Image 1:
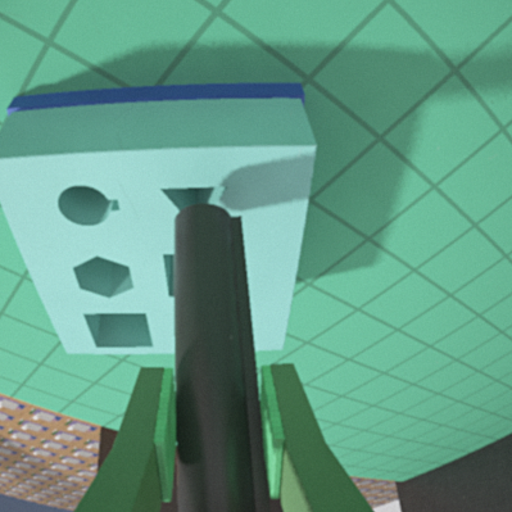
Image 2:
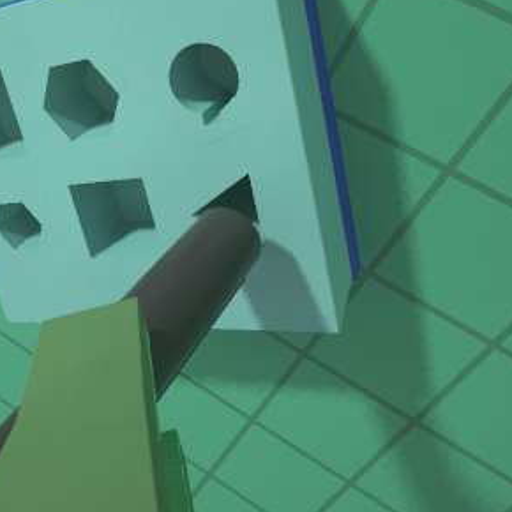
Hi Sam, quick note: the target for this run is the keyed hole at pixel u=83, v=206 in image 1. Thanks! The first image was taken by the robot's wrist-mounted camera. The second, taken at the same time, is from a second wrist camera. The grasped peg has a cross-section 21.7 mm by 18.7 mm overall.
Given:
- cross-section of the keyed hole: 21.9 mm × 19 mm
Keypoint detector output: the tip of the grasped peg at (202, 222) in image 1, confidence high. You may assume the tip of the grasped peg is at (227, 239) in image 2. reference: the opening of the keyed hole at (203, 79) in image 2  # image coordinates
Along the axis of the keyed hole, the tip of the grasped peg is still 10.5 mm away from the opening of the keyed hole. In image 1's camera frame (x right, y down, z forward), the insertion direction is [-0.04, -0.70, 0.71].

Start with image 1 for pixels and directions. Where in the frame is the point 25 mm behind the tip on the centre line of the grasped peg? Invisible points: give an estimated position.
(205, 289)
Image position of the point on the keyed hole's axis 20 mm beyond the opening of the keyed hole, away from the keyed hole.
(73, 248)
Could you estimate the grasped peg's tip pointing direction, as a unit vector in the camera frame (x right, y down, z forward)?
[-0.06, -0.79, 0.60]
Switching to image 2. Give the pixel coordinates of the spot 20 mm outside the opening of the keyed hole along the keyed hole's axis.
(175, 101)
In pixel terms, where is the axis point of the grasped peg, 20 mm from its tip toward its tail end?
(193, 279)
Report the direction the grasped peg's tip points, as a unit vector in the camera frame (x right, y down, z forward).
[0.54, -0.41, 0.74]
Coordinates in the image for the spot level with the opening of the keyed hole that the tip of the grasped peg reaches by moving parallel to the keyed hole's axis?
(238, 221)
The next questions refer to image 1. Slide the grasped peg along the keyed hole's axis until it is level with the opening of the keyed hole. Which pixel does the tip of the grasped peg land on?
(202, 200)
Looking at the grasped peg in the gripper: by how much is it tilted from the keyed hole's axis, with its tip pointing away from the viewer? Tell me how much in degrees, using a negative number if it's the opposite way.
-8
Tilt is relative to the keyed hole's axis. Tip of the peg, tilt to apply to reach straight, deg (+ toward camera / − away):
-8°
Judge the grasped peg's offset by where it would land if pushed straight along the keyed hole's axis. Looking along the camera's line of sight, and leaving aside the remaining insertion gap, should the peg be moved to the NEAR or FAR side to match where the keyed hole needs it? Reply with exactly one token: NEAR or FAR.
FAR
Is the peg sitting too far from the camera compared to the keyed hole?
No
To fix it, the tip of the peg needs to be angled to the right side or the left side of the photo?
It needs to be angled to the right side.
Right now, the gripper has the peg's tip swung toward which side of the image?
Left
